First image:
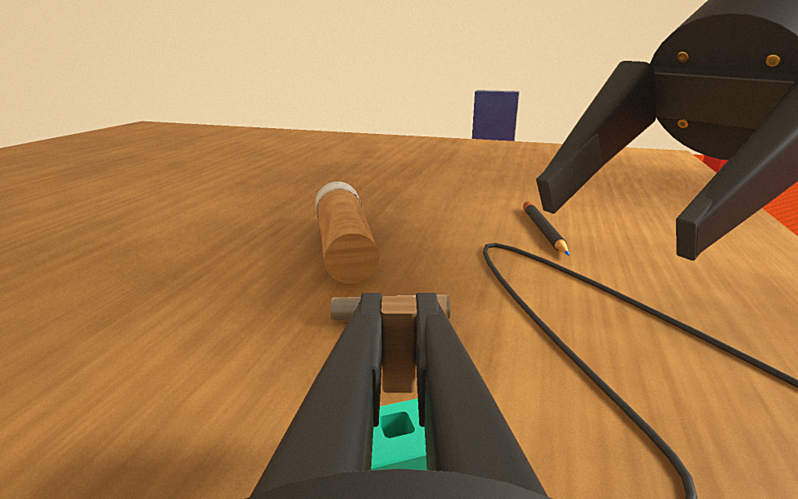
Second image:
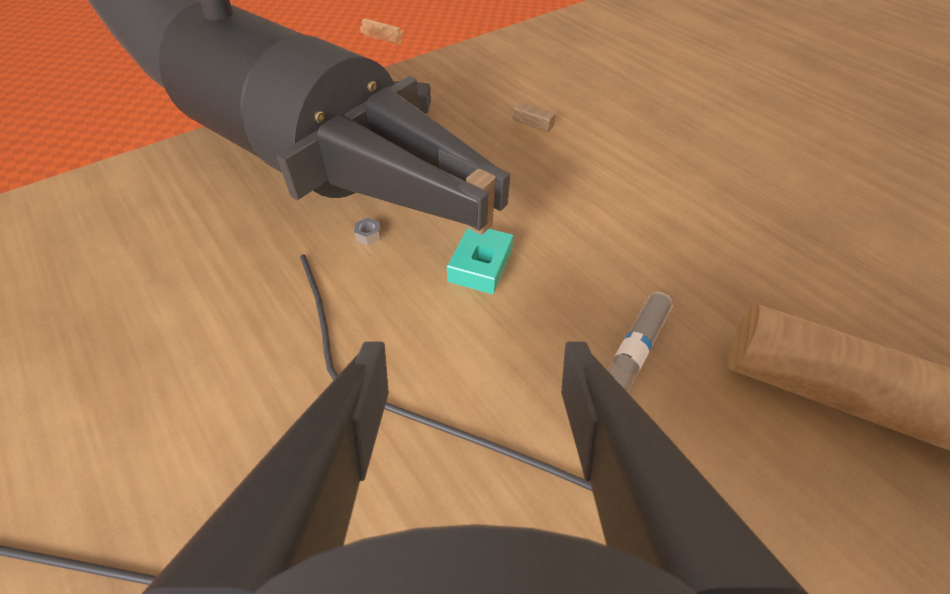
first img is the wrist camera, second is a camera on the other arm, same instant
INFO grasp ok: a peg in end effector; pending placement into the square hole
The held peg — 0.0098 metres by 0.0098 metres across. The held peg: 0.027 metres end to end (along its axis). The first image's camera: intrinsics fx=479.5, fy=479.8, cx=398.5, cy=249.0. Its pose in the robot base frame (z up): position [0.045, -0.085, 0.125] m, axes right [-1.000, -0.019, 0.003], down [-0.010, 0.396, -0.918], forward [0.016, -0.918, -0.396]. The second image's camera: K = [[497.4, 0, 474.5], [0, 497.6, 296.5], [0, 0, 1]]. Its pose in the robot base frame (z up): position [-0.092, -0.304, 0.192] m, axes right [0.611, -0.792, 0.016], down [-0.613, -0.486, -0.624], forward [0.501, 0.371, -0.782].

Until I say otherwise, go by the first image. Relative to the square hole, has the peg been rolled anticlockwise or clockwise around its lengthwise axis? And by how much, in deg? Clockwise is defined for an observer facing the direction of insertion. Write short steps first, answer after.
Across its bottom, its midline runs from (382, 382) to (415, 382)
Matched to the square hole, that would run from (383, 385) to (414, 378)
So it's rolled about 17° clockwise
Answer: 17 degrees clockwise
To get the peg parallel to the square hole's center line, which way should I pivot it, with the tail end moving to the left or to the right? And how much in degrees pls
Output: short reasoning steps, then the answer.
Bottom at (398, 382)
20 mm back along its center line: (398, 326)
If it were straight, that would be at (399, 325)
The difference has a component of 0.2 px to the left
At about 3.48 px/mm, that's 0.2 / 3.48 = 0.1 mm
Its tail end leans asin(0.1 / 20) = 0° that way
Answer: 0 degrees
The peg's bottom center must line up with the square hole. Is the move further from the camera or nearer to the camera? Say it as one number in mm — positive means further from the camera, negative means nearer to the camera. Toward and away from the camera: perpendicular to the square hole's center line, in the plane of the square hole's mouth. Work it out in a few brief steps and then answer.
The first image: bottom at (398, 382), square hole at (396, 424)
The second image: bottom at (479, 225), square hole at (483, 254)
Let g be the gap along the axis, d the offset away from the first image's camera, and s the offset to the right in the first image
s ≈ 0.7 mm
In the first image it looks 12.1 mm out along the axis: 0.73 g + 0.69 d = 12.1
In the second image it looks 13.6 mm out along the axis: 0.69 g - 0.41 d - 0.6 s = 13.6
Solving: g = 18.9 mm, d = -2.4 mm
Answer: 2.4
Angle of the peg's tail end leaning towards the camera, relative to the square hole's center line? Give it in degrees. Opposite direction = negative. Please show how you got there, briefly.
If it were straight, the peg would be seen about 51° from end-on
It's seen about 51° from end-on
Its tail end leans 51 - 51 = 0°
Answer: 0
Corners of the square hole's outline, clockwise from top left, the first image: (377, 416), (406, 410), (416, 432), (385, 439)
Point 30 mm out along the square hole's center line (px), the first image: (396, 346)
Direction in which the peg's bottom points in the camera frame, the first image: [0.00, 0.92, 0.40]
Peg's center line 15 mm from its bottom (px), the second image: (480, 200)
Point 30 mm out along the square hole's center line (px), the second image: (485, 208)
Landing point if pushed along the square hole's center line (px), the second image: (478, 253)
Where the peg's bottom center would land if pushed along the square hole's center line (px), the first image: (398, 429)
